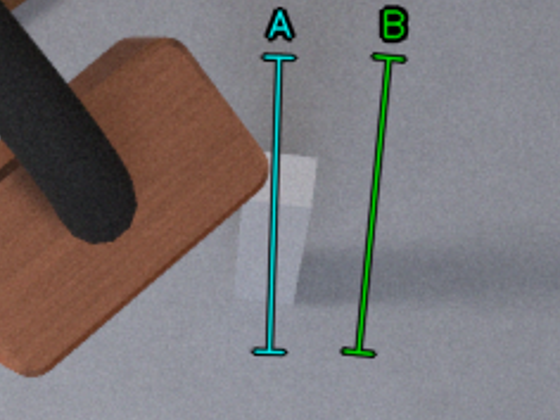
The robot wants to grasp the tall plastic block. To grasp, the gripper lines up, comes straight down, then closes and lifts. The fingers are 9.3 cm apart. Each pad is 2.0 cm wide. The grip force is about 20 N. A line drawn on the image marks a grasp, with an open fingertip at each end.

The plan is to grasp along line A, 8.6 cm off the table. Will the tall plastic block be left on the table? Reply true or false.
false
